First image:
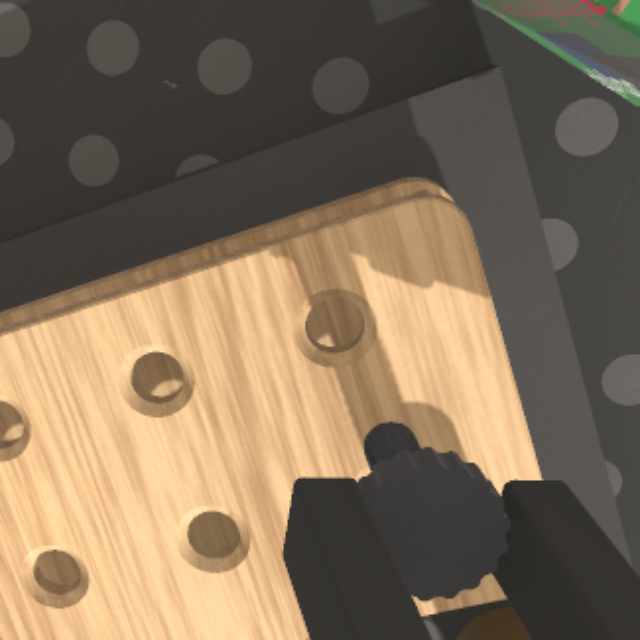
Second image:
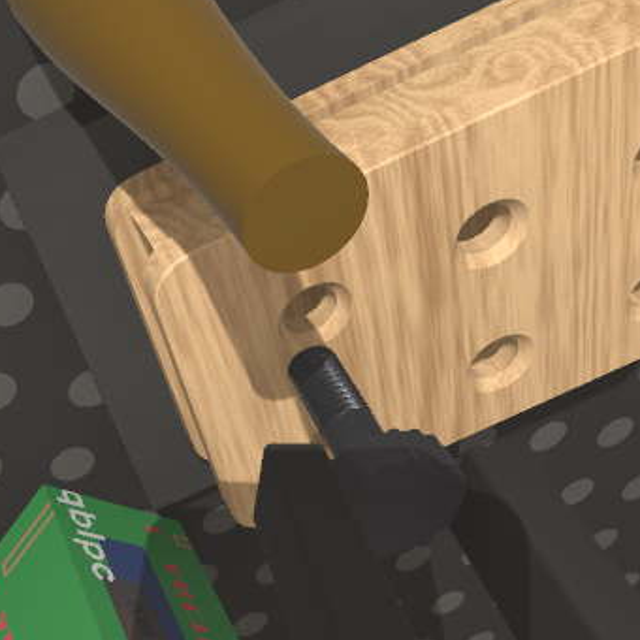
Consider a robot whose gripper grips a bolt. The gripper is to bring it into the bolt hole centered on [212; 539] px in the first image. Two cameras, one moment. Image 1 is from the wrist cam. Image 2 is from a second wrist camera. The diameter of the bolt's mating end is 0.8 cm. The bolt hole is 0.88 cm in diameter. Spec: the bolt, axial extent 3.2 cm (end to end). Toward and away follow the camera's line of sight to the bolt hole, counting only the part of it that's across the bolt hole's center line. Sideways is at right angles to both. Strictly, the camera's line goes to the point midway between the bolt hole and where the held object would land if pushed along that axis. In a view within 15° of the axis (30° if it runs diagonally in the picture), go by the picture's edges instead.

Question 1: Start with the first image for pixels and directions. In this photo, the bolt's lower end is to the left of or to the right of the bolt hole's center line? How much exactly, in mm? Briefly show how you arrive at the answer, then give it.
Leading end at (389, 444), bolt hole at (212, 539)
Gap along the axis ≈ 0.5 mm
Pushed straight in, it lands at (388, 443)
Its miss has a component of 172.6 px right
Scale that way ≈ 6.45 px/mm
Offset = 172.6 / 6.45 = 26.8 mm
So: right, 26.8 mm

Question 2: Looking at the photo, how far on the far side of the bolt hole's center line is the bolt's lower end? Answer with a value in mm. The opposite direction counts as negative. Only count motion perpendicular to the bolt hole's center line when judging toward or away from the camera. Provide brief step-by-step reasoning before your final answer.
The first image: leading end at (389, 444), bolt hole at (212, 539)
The second image: leading end at (311, 364), bolt hole at (491, 235)
Let g be the gap along the axis, d the offset away from the first image's camera, and s the offset to the right in the first image
s ≈ 26.7 mm
In the first image it looks -19.9 mm out along the axis: 0.44 g + 0.89 d - 0.15 s = -19.9
In the second image it looks -4.8 mm out along the axis: 0.76 g - 0.43 d - 0.49 s = -4.8
Solving: g = 0.6 mm, d = -18.2 mm
So: -18.2

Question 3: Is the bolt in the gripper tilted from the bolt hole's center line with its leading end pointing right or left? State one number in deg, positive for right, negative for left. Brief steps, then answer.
Leading end at (389, 444)
30 mm back along its center line: (428, 528)
If it were straight, that would be at (403, 526)
The difference has a component of 24.6 px right
At about 8.25 px/mm, that's 24.6 / 8.25 = 3.0 mm
Its rear end leans asin(3.0 / 30) = 6° that way, so its leading end points left
So: -6
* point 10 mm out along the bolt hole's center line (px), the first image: (207, 567)
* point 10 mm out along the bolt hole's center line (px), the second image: (532, 270)
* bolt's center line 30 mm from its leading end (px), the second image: (392, 501)
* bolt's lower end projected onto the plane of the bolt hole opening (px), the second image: (309, 362)
